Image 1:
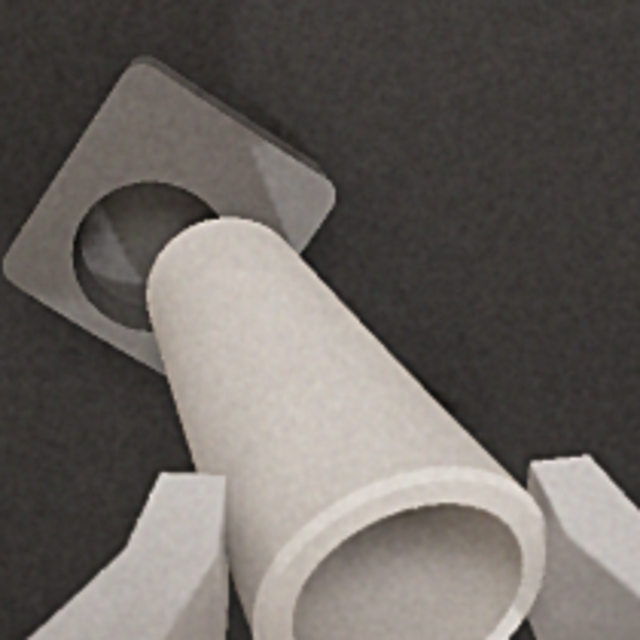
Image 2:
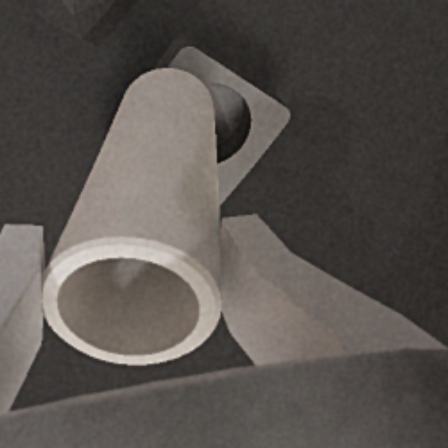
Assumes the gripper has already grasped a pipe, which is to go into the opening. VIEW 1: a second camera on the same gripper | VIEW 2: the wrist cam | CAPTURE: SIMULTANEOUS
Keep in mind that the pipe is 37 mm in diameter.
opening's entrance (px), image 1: (152, 258)
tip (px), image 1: (226, 293)
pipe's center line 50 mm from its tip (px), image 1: (277, 382)
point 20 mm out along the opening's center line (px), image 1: (149, 287)
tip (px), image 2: (167, 112)
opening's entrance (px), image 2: (207, 125)
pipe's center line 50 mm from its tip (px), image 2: (157, 168)
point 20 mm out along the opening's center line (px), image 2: (214, 145)
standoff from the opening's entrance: 3.6 mm
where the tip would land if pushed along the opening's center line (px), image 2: (166, 109)
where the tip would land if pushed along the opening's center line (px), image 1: (225, 288)
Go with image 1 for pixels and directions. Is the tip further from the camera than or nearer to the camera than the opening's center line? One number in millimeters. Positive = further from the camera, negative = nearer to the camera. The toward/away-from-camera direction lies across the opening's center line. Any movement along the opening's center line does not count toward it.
7.9
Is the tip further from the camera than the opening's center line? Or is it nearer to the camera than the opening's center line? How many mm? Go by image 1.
further, 7.9 mm
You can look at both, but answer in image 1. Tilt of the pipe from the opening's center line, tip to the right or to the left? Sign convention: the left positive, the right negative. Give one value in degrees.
7
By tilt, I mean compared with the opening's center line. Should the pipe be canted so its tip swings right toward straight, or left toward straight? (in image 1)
Right
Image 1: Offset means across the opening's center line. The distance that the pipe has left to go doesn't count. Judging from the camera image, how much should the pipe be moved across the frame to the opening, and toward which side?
16.9 mm toward the left
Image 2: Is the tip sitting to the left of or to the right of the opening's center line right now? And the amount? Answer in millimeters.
left, 13.8 mm
